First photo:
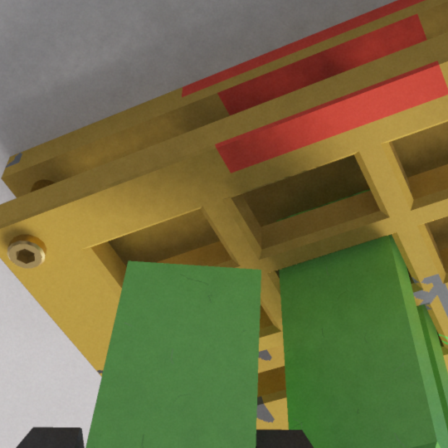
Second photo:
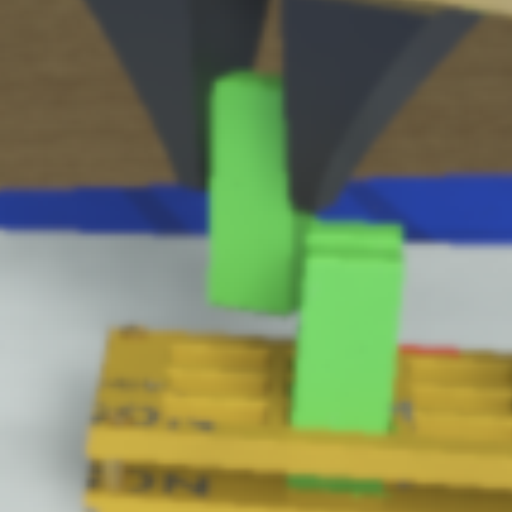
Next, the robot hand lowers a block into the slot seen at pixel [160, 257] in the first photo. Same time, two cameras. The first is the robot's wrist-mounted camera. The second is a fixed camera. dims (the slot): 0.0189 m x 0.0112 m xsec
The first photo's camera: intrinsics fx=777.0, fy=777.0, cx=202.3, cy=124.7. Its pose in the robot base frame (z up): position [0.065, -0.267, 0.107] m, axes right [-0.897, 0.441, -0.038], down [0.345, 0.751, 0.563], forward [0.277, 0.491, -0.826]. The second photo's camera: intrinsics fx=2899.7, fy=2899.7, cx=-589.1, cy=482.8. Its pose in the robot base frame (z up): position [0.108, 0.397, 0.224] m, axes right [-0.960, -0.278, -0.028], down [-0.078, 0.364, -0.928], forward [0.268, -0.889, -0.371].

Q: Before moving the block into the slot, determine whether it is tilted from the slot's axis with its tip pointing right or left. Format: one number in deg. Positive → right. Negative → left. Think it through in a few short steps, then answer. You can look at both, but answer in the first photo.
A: Tip at [194, 288]
20 mm back along its center line: [178, 415]
If it were straight, that would be at [187, 414]
The difference has a component of 7.9 px left
At about 8.56 px/mm, that's 7.9 / 8.56 = 0.9 mm
Its tail end leans asin(0.9 / 20) = 3° that way, so its tip points right
So: 3
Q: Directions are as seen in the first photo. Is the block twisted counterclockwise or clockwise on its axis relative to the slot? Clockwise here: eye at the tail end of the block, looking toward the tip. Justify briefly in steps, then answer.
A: Across its tip, its midline runs from [135, 284] to [254, 292]
Matched to the slot, that would run from [143, 302] to [249, 272]
So it's rolled about 27° clockwise
So: clockwise
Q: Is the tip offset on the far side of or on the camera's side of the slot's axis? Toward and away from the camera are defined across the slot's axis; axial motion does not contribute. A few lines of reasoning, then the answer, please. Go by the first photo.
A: The first photo: tip at [194, 288], slot at [160, 257]
The second photo: tip at [259, 305], slot at [218, 356]
Let g be the gap along the axis, d the offset away from the first photo's camera, and s the offset to the right in the first photo
s ≈ 5.3 mm
In the first photo it looks 3.6 mm out along the axis: 0.7 g + 0.72 d - 0.02 s = 3.6
In the second photo it looks 11.0 mm out along the axis: 0.95 g - 0.28 d - 0.17 s = 11.0
Solving: g = 10.9 mm, d = -5.5 mm
So: camera's side
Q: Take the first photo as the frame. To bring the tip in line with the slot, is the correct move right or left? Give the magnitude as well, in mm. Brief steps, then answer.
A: Tip at [194, 288], slot at [160, 257]
Gap along the axis ≈ 10.9 mm
Pushed straight in, it lands at [198, 234]
Its miss has a component of 35.1 px right
Scale that way ≈ 6.6 px/mm
Offset = 35.1 / 6.6 = 5.3 mm
So: left, 5.3 mm
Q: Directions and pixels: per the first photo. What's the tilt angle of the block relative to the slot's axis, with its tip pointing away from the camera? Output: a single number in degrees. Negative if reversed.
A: -1
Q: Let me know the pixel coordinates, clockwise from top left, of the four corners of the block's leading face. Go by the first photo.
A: [134, 261], [256, 269], [253, 313], [137, 305]
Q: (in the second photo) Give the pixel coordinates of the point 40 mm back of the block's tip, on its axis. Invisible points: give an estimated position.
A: [266, 116]
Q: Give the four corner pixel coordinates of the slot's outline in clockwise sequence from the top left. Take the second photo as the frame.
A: [173, 344], [266, 350], [265, 368], [170, 362]
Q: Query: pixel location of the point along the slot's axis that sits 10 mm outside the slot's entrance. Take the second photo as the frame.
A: [222, 310]
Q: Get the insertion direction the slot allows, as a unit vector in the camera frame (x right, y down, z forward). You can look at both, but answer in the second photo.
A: [0.03, 0.93, 0.37]
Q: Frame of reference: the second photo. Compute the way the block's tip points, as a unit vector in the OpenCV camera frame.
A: [0.07, 0.93, 0.35]
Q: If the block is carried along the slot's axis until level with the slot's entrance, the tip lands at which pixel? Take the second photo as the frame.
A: [255, 355]
